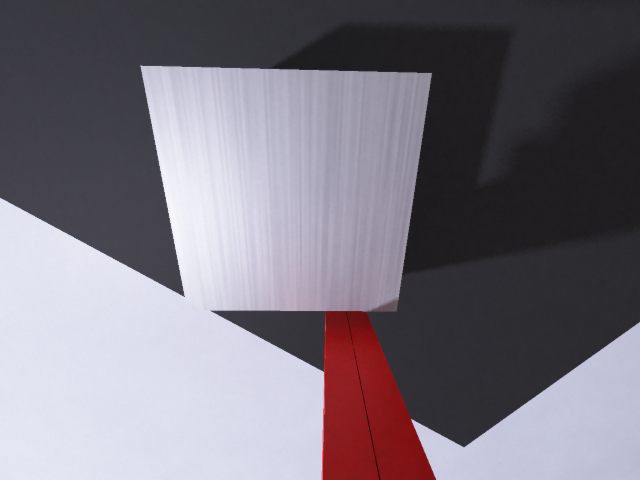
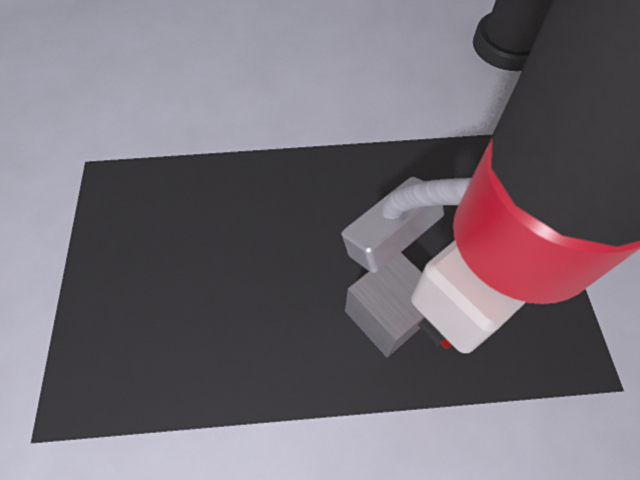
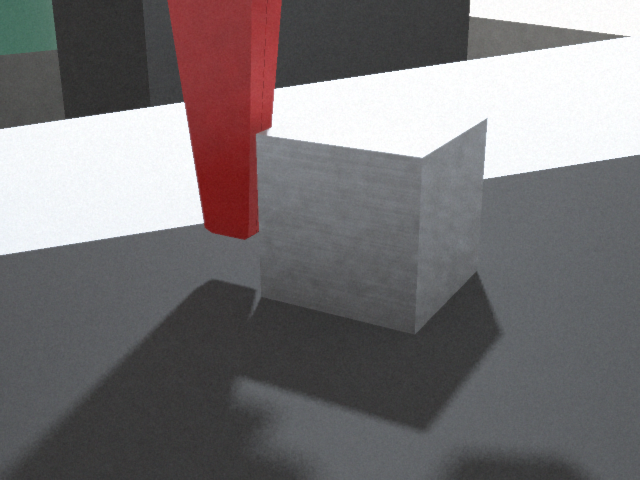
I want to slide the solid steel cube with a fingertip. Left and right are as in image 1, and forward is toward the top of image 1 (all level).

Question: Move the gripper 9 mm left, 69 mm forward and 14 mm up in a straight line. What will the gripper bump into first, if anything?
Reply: The solid steel cube
